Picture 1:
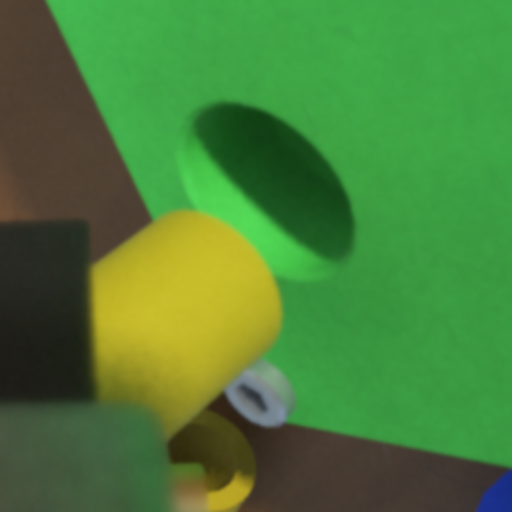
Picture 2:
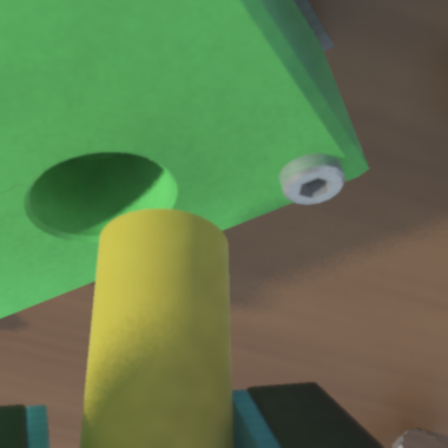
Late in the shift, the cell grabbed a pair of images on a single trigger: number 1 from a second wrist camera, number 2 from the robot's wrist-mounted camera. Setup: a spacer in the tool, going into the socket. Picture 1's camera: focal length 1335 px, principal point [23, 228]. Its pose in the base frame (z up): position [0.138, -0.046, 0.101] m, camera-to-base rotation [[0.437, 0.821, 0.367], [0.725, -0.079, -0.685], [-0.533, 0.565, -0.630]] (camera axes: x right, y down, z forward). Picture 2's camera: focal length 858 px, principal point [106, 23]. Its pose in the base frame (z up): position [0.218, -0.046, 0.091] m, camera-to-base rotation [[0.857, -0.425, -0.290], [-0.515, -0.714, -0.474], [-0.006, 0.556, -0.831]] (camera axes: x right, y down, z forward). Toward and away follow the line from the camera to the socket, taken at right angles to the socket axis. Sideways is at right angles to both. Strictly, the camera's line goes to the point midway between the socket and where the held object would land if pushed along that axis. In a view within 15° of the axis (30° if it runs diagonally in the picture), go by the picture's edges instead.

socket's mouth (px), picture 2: [101, 199]
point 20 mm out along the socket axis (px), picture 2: [121, 381]
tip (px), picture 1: [208, 287]
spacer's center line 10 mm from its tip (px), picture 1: [130, 350]
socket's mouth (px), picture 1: [262, 193]
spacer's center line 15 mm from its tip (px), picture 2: [158, 387]
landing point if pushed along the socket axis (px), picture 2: [155, 197]
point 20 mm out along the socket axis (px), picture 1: [97, 352]
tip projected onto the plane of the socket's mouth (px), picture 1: [253, 243]

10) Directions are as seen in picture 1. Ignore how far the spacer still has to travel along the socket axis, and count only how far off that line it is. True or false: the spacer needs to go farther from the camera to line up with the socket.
False

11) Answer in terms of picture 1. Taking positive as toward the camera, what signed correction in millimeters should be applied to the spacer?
+6 mm

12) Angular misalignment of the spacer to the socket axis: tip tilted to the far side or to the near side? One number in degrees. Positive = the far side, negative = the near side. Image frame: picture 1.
+9

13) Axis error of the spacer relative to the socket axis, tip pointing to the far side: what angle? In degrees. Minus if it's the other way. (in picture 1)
+9
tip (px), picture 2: [163, 245]
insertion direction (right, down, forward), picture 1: [0.67, -0.57, 0.48]

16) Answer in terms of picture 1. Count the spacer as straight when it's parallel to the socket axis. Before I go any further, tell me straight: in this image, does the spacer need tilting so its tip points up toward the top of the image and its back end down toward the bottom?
Yes

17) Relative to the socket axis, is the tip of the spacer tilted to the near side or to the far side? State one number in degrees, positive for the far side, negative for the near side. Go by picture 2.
+1

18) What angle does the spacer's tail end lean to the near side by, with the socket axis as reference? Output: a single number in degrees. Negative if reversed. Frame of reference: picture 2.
+1

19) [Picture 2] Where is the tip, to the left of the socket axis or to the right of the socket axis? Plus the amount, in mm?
right, 6 mm

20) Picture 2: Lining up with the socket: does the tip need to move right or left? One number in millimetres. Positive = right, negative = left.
-6

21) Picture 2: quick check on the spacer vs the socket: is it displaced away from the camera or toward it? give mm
away from the camera, 1 mm

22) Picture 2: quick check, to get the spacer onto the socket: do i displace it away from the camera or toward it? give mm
toward the camera, 1 mm
